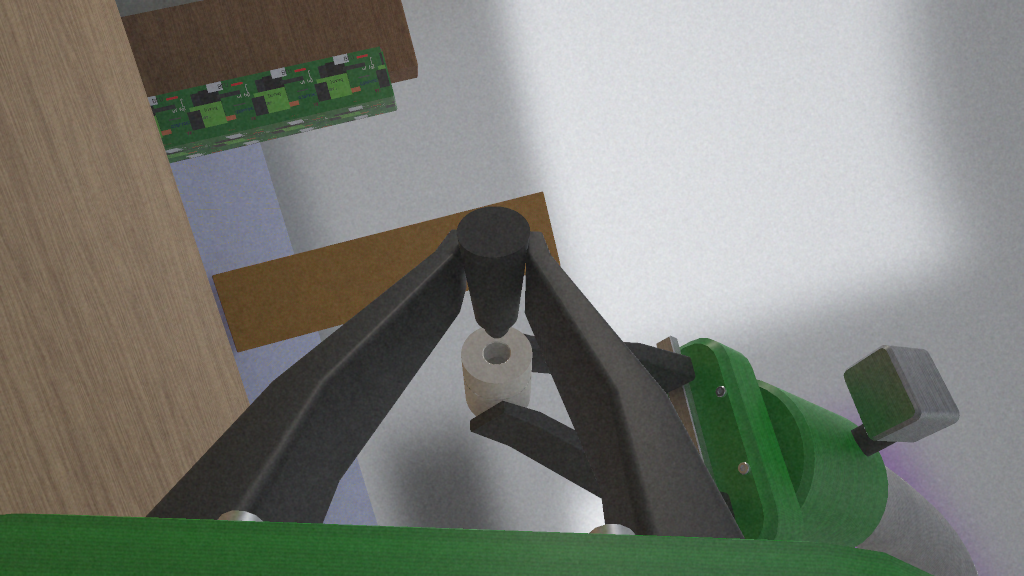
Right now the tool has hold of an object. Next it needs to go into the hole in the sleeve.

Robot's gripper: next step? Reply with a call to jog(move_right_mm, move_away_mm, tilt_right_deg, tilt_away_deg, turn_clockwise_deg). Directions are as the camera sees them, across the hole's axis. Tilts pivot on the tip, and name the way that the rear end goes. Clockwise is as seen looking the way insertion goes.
jog(-0.3, 0.0, 0, 0, 0)

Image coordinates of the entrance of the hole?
(496, 352)

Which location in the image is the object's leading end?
(497, 331)

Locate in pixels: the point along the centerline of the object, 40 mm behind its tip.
(493, 236)

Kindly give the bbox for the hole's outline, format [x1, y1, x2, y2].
[483, 341, 510, 364]

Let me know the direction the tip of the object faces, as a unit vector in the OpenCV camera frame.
[0.00, 0.66, 0.76]

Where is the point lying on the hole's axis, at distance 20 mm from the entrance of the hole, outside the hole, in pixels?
(495, 313)

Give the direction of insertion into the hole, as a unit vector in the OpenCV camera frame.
[0.00, 0.66, 0.76]

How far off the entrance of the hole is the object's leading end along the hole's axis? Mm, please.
11.1 mm

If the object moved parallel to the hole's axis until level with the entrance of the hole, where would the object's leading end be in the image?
(497, 352)
